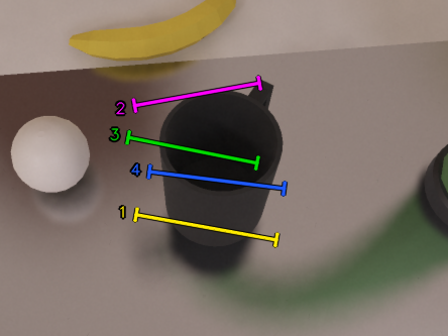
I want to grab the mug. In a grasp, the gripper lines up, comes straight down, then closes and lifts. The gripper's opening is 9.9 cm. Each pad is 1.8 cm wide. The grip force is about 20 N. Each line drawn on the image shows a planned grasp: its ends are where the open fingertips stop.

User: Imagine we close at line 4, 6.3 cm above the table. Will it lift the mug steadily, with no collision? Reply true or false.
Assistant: true
